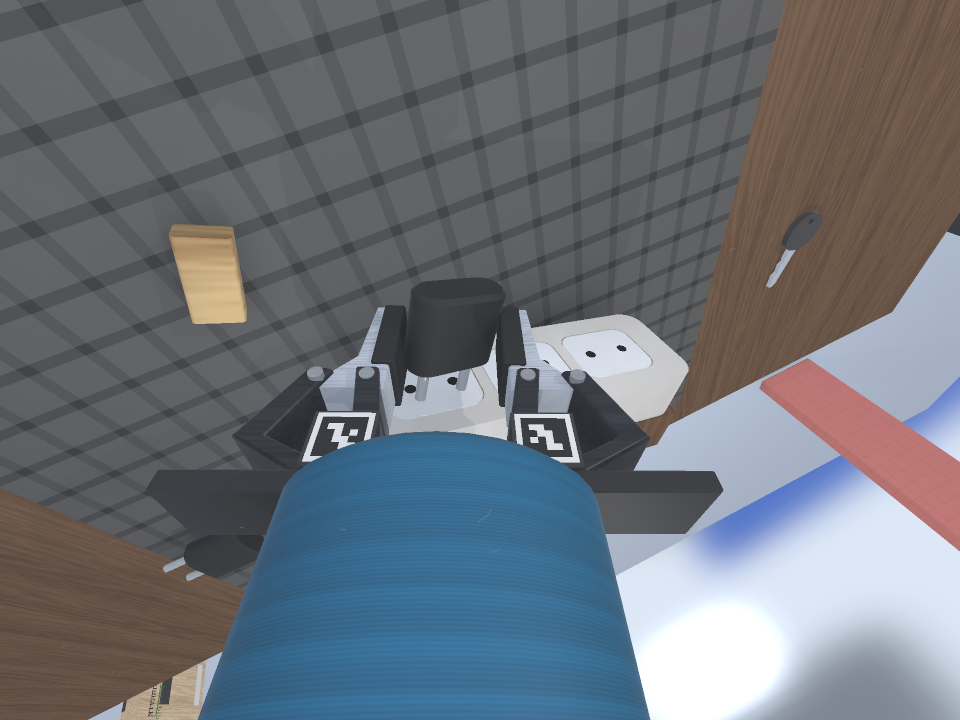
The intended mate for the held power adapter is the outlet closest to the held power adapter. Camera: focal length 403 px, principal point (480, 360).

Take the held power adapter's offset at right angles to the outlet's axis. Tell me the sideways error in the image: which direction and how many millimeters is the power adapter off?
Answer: Right, 3.9 mm
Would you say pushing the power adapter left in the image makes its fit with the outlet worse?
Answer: No
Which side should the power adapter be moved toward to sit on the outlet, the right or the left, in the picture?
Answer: left
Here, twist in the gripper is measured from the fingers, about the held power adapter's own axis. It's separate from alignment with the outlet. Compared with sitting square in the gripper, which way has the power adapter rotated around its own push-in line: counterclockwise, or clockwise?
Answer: It has rotated counterclockwise, by 32 degrees.
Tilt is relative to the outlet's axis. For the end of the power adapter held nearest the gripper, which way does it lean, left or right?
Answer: right
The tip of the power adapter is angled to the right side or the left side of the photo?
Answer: It is angled to the left side.
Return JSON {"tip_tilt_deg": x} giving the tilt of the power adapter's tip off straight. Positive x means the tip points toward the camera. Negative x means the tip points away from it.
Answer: {"tip_tilt_deg": 5}
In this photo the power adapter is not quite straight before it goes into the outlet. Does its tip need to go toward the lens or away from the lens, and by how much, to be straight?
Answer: Away from the lens, 5°
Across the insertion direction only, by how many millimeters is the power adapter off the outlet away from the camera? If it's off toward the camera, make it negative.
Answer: -8.5 mm
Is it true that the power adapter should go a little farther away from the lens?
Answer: Yes
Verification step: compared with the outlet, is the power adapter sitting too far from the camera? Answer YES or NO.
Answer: NO
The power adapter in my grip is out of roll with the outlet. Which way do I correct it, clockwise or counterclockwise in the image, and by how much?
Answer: Clockwise, by 11°.
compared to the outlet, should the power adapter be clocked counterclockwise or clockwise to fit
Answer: clockwise
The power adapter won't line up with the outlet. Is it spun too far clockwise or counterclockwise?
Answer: It's spun 11° too far counterclockwise.
